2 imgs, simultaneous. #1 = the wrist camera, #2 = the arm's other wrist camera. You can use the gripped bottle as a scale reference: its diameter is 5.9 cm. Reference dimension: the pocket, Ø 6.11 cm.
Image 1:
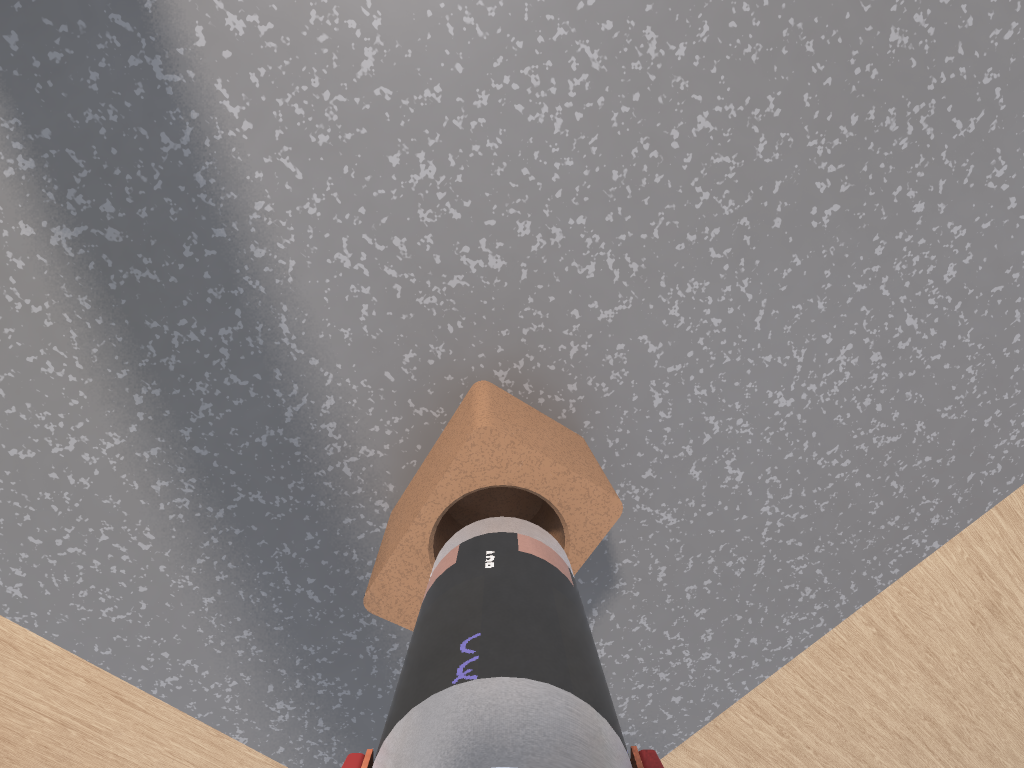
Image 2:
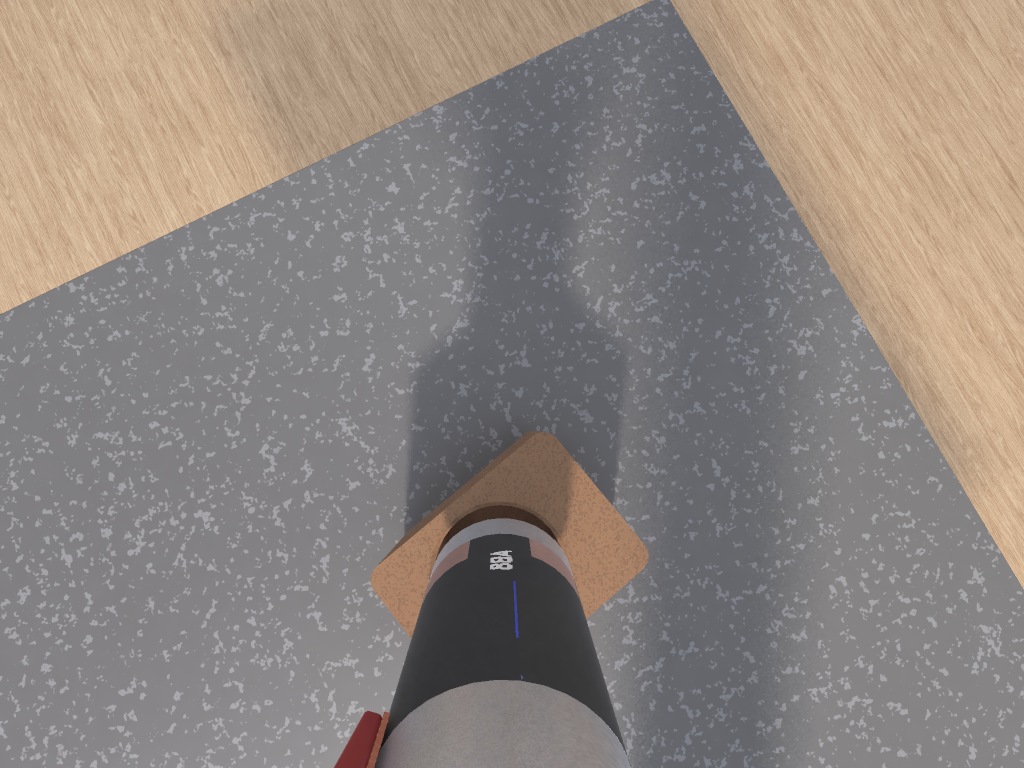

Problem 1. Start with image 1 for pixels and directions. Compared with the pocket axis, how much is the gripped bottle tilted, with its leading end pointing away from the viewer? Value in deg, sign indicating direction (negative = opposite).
+11
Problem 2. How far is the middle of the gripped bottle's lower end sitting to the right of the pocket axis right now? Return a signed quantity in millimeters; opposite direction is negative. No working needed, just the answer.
0
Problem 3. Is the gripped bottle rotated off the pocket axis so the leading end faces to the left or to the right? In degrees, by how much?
3° right
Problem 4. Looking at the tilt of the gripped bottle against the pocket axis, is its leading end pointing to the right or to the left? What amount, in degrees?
3° right
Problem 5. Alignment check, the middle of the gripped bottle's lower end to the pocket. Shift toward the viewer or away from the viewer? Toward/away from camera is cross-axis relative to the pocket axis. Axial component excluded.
toward
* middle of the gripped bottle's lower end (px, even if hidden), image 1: [502, 582]
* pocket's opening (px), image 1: [500, 548]
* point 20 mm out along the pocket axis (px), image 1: [502, 578]
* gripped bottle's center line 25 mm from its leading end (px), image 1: [502, 620]
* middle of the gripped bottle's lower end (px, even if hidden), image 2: [501, 584]
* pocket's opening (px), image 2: [500, 573]
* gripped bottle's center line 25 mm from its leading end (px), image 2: [501, 621]
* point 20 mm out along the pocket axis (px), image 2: [500, 588]
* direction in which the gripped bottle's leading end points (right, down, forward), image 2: [-0.01, -0.11, 0.99]
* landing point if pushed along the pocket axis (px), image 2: [501, 569]
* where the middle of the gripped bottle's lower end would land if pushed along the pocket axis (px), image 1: [499, 552]
